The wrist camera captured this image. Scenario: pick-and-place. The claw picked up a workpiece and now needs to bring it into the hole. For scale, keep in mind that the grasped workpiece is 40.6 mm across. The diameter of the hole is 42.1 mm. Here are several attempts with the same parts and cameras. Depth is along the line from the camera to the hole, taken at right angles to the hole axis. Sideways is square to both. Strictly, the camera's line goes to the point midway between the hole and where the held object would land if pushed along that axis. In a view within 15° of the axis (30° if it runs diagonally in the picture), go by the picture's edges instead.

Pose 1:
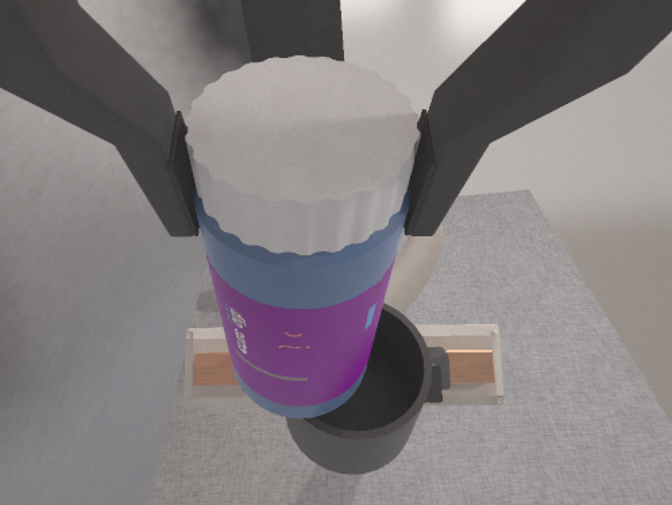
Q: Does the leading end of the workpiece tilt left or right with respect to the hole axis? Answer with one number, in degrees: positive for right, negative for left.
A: -3
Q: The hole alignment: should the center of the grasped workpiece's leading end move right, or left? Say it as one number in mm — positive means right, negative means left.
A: 16.6
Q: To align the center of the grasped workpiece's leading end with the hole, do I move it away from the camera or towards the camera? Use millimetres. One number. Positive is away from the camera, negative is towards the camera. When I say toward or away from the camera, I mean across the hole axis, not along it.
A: -0.7
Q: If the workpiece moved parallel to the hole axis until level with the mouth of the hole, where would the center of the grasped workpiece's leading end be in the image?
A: (299, 357)

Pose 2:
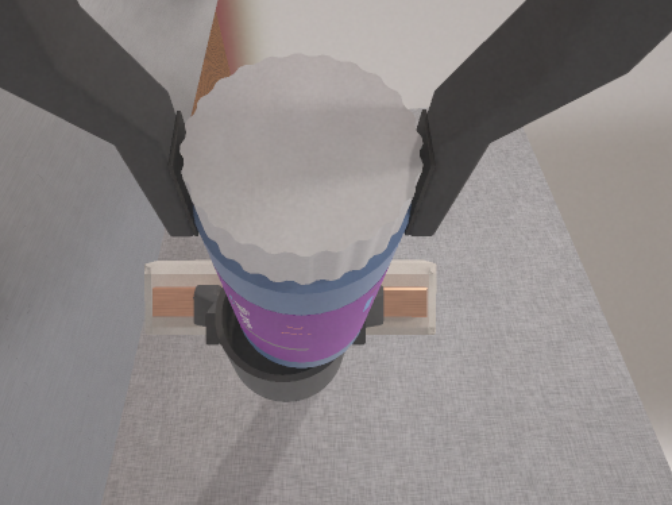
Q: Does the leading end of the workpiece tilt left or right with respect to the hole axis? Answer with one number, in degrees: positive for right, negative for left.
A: 0
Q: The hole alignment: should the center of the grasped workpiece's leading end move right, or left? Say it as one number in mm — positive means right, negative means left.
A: -5.9
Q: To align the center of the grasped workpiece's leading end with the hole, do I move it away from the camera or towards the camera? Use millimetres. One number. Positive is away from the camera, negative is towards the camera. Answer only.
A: 0.9
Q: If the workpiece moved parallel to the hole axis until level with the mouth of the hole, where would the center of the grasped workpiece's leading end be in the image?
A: (301, 313)

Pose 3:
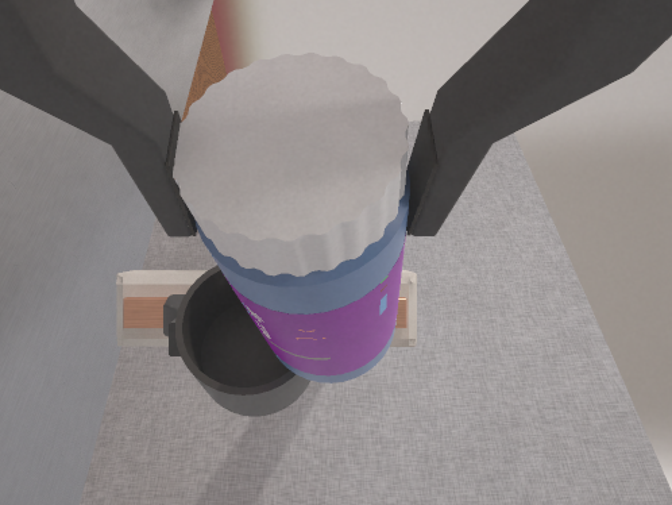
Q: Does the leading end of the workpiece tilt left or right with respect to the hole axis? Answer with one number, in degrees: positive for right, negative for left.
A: 8
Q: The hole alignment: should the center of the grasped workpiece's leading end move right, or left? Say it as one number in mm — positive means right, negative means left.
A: -26.4
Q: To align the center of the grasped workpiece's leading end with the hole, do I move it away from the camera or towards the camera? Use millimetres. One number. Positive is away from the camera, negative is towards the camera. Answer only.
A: 2.7
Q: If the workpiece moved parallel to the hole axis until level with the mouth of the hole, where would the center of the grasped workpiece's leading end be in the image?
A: (329, 323)

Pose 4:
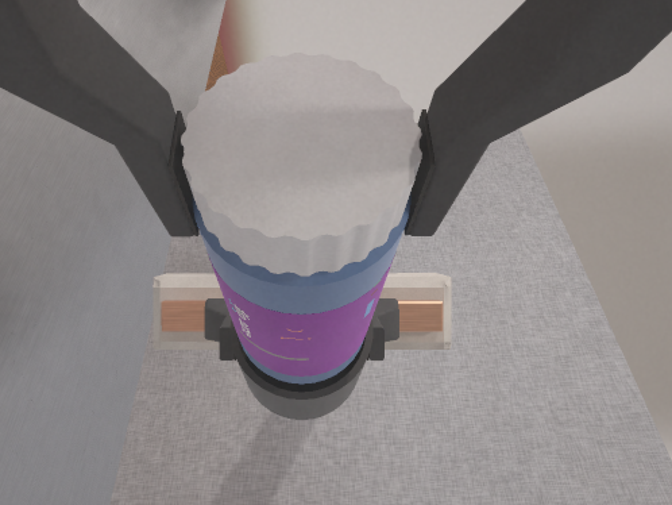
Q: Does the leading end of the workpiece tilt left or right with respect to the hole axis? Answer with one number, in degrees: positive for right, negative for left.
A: 0
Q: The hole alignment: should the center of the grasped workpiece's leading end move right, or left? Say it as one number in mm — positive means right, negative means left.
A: 0.0
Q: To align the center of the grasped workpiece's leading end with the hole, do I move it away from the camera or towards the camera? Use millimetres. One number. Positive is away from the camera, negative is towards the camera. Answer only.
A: 0.0
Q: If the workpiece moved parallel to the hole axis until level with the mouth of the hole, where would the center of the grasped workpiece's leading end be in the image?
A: (301, 326)

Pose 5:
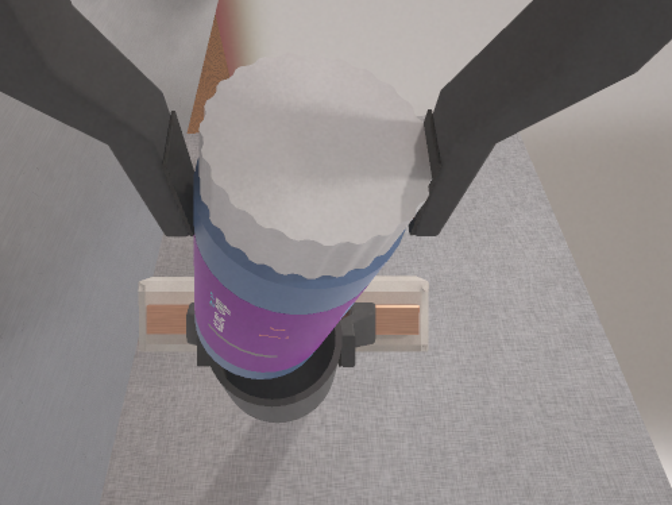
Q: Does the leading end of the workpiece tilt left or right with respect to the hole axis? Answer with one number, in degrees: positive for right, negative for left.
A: -11
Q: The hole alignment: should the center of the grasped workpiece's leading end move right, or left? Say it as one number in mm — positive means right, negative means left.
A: 3.1
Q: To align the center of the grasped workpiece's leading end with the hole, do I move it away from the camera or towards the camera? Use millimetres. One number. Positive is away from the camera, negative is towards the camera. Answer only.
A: -2.8
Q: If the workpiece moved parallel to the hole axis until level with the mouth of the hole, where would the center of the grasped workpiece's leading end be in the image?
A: (263, 329)

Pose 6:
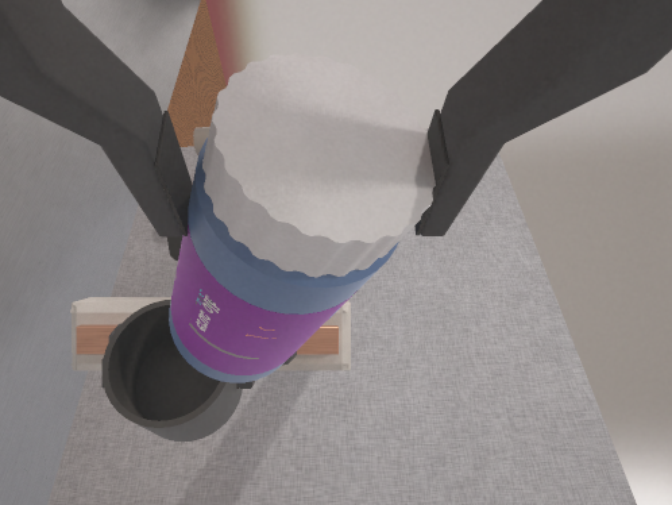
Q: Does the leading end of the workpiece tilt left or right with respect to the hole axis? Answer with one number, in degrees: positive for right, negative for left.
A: -14
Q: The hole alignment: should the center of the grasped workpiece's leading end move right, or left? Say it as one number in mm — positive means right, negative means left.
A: -25.6
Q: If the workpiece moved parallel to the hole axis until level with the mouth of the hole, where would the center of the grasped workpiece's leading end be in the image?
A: (244, 345)

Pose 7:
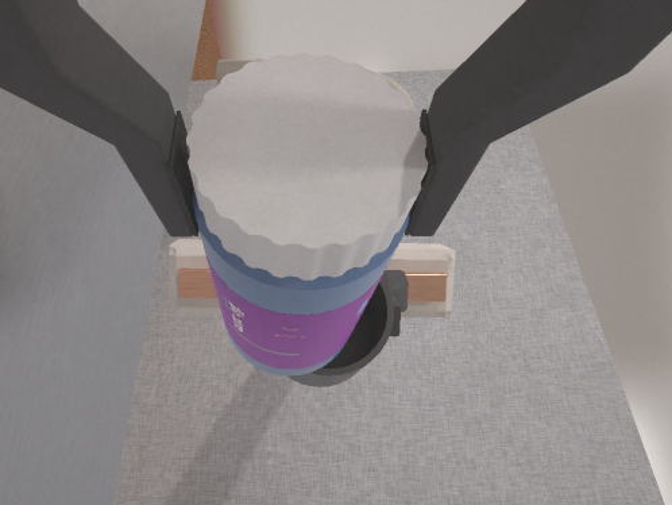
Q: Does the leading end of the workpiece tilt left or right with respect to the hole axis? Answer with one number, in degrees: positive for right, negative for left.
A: -1
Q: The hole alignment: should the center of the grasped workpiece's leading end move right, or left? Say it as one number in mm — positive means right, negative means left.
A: 13.9
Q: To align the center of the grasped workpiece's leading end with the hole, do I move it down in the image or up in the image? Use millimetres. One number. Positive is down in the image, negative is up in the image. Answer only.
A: -5.3
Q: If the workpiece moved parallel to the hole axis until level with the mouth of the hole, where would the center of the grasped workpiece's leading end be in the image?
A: (287, 322)

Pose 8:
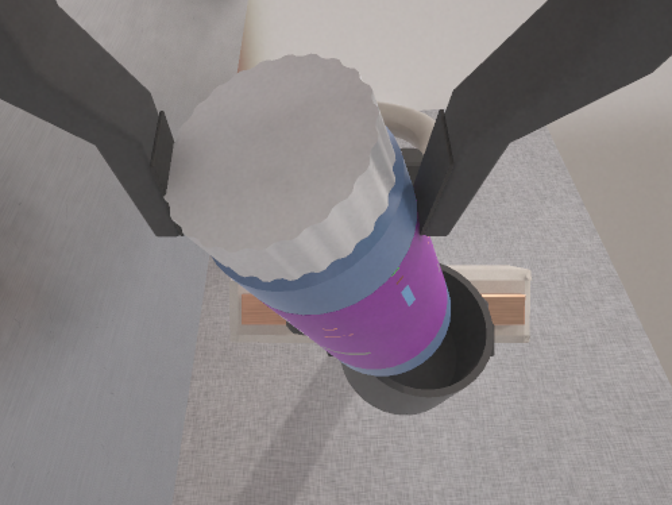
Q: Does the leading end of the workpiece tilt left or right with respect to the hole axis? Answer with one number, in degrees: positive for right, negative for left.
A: 18
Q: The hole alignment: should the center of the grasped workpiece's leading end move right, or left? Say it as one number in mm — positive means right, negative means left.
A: 11.6
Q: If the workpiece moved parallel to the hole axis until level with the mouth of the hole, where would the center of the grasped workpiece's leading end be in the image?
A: (379, 319)
